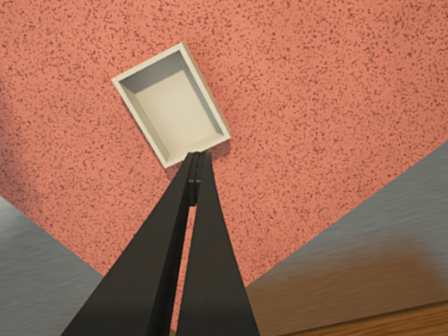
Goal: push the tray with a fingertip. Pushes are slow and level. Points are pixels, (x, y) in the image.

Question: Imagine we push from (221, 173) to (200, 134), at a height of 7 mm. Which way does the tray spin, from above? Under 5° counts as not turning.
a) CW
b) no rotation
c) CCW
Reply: b
